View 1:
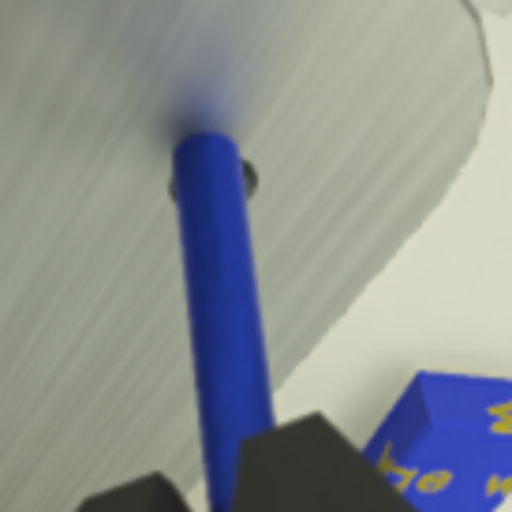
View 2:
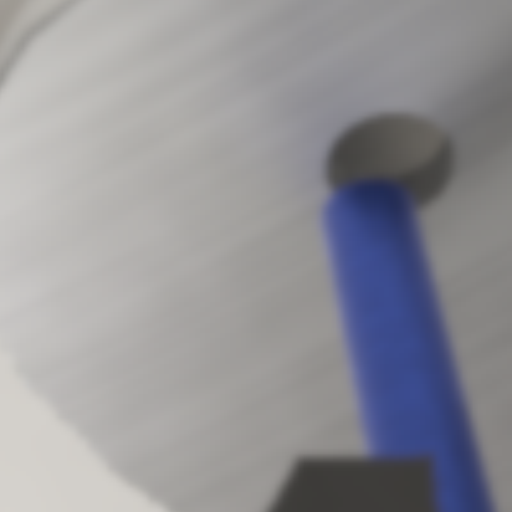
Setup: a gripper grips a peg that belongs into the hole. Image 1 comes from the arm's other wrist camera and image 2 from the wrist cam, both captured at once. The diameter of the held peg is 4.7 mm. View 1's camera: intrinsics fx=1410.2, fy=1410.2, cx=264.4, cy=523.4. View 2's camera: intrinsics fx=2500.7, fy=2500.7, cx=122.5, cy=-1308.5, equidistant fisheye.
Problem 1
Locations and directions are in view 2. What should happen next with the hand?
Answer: Tilt the peg's rear end 2° left, pivoting on its tip. Shift the peg 1 mm right and 3 mm towards the camera. Then push it straight in.
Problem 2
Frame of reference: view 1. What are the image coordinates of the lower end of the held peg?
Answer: (206, 157)
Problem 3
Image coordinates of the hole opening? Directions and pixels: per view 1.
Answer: (213, 185)
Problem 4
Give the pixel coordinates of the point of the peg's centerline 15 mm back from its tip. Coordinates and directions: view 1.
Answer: (227, 336)
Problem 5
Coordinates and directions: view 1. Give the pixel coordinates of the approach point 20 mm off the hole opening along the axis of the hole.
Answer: (254, 422)
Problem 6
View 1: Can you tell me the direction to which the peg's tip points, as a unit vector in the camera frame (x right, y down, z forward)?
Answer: [-0.11, -0.87, 0.47]
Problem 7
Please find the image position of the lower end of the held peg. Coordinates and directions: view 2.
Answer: (368, 216)
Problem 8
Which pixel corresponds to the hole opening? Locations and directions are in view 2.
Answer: (390, 165)
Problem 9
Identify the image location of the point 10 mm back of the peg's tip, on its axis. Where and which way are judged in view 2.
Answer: (395, 334)
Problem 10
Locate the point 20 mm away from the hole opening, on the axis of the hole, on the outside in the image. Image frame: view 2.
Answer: (432, 412)
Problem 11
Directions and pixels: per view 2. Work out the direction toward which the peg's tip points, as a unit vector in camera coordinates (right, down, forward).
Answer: [-0.04, 0.01, 1.00]
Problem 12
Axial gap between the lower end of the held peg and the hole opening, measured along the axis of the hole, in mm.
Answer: 0 mm
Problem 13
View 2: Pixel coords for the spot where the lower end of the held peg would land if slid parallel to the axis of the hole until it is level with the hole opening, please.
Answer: (368, 214)
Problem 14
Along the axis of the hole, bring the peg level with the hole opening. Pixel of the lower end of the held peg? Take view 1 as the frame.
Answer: (205, 154)
